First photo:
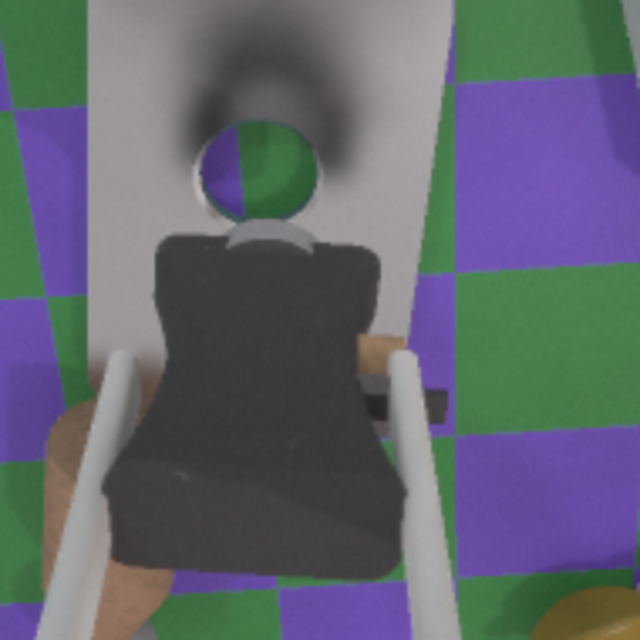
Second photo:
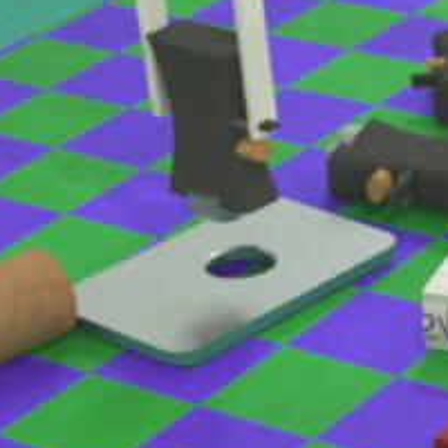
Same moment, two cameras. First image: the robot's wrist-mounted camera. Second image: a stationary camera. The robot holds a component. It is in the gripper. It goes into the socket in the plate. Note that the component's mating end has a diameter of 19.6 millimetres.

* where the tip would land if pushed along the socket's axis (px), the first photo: x=269, y=205
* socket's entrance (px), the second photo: x=240, y=261
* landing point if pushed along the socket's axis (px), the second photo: x=232, y=270
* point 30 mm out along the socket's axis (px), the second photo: x=229, y=164
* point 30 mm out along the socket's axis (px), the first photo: x=254, y=277
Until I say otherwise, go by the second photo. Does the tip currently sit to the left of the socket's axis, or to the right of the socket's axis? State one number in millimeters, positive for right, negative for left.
-2
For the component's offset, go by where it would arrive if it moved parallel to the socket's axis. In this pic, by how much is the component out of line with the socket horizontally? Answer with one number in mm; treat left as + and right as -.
+2 mm
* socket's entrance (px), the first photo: x=258, y=178
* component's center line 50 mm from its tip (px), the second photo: x=203, y=44
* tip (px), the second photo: x=226, y=214
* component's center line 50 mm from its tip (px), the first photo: x=254, y=507
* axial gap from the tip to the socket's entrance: 17 mm
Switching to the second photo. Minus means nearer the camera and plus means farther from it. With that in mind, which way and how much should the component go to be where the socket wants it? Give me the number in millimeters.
+5 mm
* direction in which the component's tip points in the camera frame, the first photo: [0.00, -0.39, 0.92]
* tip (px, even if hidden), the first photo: x=268, y=260
